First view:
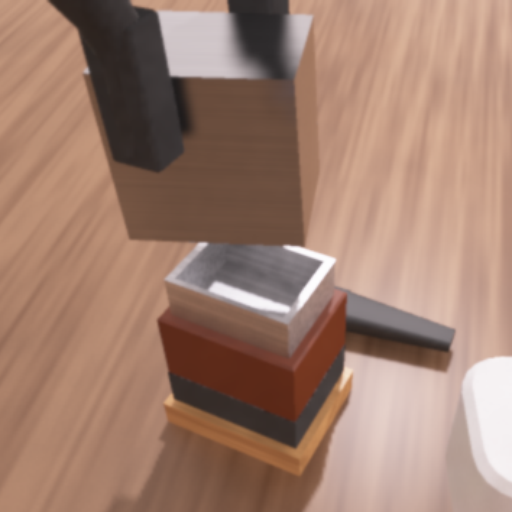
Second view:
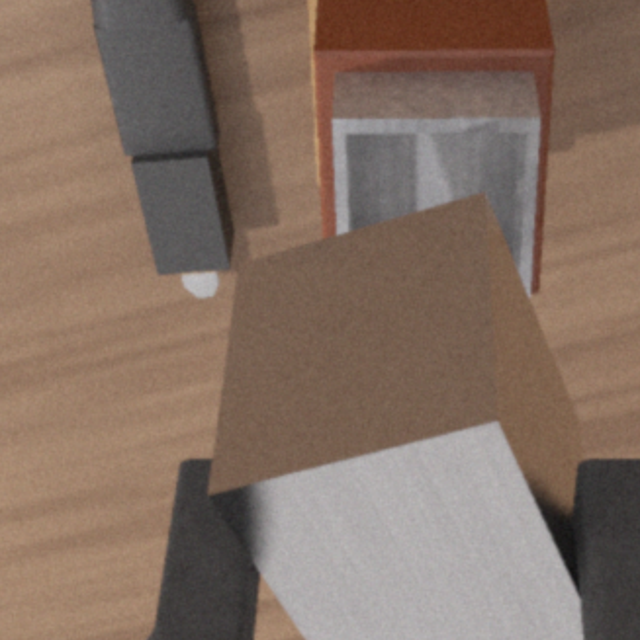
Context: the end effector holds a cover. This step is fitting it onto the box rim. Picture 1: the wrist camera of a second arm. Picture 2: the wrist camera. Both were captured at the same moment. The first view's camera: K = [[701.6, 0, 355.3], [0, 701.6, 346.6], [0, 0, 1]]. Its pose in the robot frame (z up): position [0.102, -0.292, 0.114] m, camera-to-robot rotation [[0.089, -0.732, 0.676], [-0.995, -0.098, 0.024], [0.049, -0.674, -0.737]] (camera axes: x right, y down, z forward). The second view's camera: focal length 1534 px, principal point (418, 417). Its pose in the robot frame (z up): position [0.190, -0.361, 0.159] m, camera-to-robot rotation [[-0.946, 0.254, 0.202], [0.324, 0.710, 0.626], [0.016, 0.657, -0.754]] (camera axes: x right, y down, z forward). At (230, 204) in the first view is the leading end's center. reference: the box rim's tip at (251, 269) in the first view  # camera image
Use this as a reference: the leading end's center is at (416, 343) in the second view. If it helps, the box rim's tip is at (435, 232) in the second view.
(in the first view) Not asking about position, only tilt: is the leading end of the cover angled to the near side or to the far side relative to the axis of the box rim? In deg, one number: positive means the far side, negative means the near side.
-3
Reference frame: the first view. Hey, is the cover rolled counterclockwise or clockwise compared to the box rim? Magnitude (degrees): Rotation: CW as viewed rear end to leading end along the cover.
20° counterclockwise
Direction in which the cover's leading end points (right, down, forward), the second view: [0.00, -0.70, 0.71]
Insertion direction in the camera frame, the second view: [-0.02, -0.66, 0.75]
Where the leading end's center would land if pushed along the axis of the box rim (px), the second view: (415, 270)
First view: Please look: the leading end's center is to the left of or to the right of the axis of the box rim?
Left
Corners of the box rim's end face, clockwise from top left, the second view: (332, 119), (540, 117), (527, 333), (341, 334)
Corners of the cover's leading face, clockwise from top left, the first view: (165, 166), (319, 172), (305, 248), (129, 241)
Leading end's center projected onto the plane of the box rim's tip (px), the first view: (235, 255)
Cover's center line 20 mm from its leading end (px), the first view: (217, 116)
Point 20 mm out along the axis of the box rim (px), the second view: (439, 337)
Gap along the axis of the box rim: 14.0 mm
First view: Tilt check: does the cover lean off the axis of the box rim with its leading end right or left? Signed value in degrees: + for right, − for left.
2
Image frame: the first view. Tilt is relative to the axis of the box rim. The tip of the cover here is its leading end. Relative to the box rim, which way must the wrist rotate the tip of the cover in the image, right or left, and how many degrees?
Left, 2 degrees
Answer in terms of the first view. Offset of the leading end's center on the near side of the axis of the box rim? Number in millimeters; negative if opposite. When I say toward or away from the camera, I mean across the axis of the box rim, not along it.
-5.0
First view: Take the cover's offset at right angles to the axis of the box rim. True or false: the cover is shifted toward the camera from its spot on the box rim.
False
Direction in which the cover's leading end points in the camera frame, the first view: [0.00, 0.70, 0.71]
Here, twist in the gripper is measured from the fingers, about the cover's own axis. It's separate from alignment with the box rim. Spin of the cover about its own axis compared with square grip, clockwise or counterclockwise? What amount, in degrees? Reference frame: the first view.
20° counterclockwise
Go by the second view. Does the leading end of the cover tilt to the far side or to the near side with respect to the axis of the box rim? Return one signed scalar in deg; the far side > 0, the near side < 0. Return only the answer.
-3
